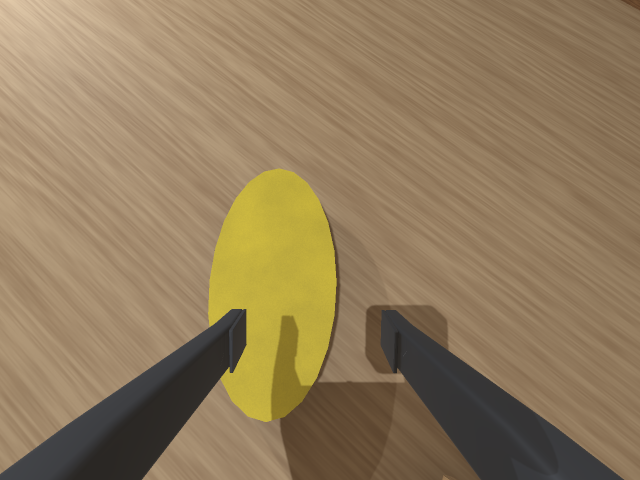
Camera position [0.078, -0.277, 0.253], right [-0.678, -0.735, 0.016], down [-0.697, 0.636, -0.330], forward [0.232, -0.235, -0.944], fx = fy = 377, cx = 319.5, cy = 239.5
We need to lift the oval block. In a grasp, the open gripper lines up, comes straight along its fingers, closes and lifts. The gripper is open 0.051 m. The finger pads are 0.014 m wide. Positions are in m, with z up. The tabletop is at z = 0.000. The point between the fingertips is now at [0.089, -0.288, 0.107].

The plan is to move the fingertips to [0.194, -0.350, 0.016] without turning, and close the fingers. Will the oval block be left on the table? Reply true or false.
true
